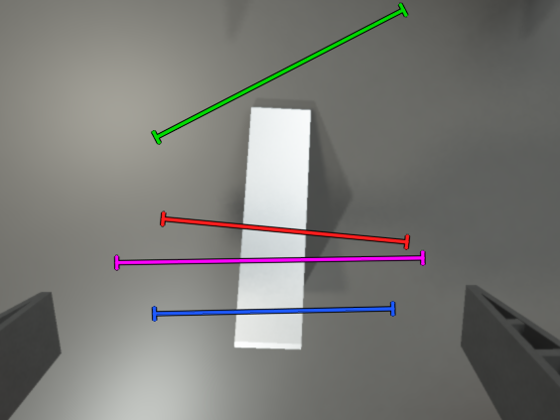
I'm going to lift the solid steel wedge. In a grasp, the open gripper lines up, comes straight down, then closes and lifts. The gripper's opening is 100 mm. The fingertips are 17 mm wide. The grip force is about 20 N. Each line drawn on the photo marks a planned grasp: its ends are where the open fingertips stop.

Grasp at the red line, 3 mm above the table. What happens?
It's held firmly, and lifts cleanly.
